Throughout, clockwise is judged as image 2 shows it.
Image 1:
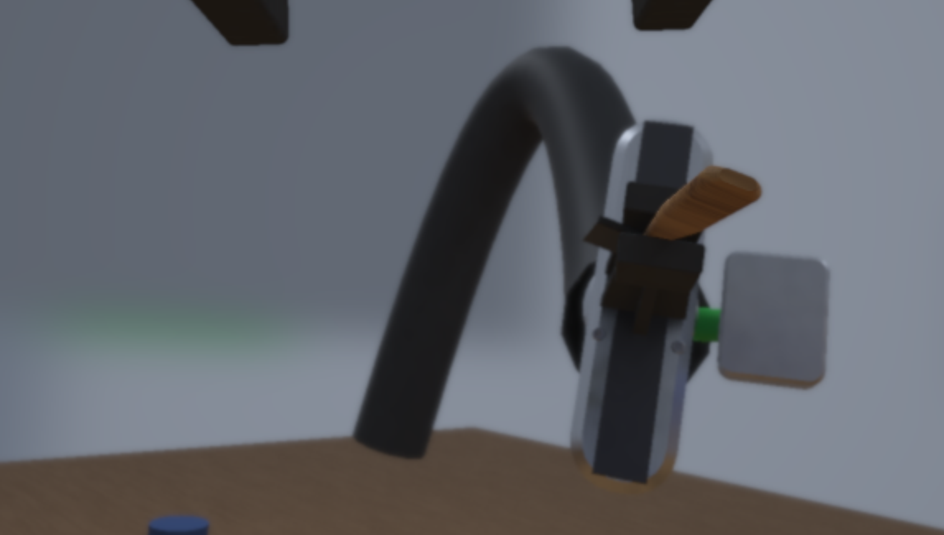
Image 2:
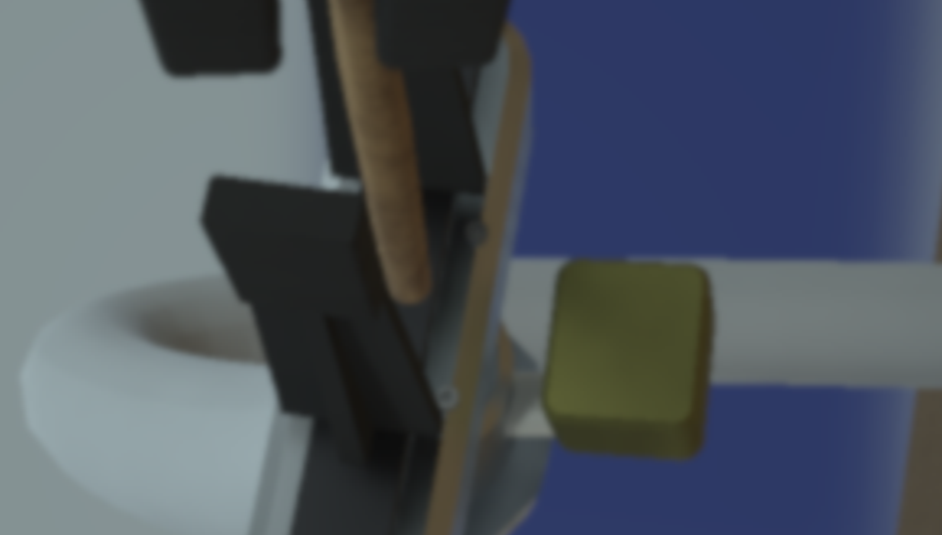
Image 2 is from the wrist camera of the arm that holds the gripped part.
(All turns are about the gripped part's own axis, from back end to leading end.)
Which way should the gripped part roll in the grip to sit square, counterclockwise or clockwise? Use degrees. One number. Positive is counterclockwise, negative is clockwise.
-11
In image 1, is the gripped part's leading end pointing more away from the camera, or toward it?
Toward
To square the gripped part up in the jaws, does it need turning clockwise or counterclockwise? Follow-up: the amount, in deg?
Clockwise, 11°
